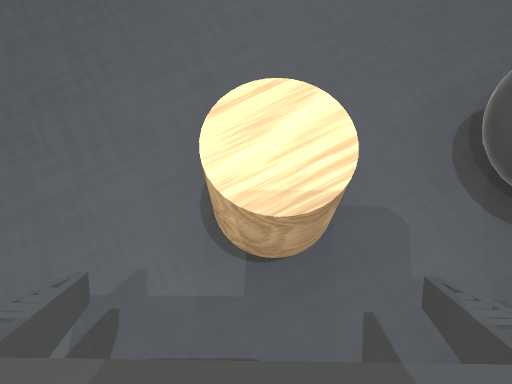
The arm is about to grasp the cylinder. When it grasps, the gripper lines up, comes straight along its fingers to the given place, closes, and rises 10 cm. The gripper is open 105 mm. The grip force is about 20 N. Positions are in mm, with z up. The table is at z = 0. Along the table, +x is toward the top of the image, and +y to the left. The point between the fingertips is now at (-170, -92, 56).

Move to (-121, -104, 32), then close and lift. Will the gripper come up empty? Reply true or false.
false
